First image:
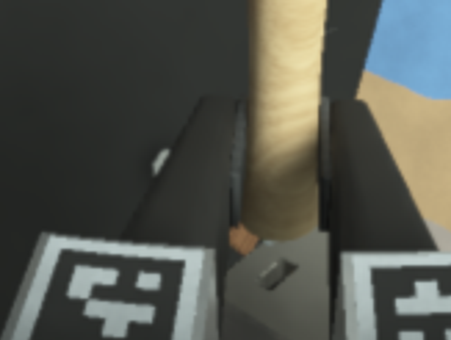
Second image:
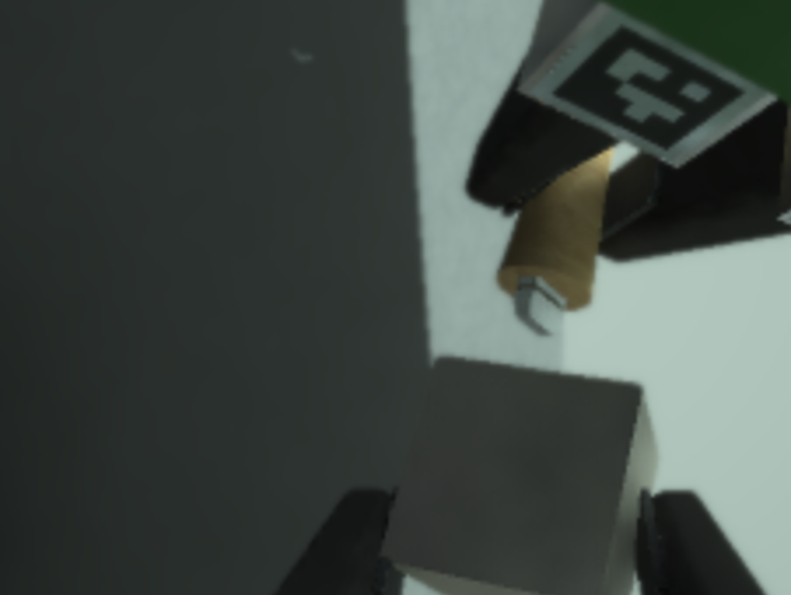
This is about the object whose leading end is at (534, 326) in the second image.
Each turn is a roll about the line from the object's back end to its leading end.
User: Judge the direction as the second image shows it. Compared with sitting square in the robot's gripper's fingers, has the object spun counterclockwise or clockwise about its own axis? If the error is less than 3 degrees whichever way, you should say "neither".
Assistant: Clockwise

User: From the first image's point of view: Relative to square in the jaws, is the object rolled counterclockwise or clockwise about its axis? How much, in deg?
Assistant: 30 degrees counterclockwise
